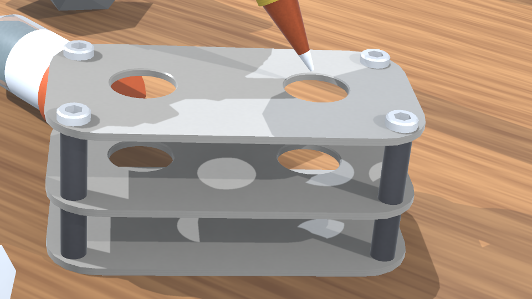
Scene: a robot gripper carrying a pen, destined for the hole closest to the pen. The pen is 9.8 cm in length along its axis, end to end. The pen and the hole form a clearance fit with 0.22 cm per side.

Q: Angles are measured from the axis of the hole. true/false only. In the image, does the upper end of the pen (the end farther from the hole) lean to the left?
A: true
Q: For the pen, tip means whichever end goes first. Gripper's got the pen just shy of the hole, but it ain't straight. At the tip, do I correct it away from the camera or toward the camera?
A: Away
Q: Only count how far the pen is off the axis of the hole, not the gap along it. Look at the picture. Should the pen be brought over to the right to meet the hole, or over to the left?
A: right
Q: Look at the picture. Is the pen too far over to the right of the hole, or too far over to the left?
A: left
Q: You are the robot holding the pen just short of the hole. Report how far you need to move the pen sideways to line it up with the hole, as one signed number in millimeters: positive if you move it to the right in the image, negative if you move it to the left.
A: +1.2 mm
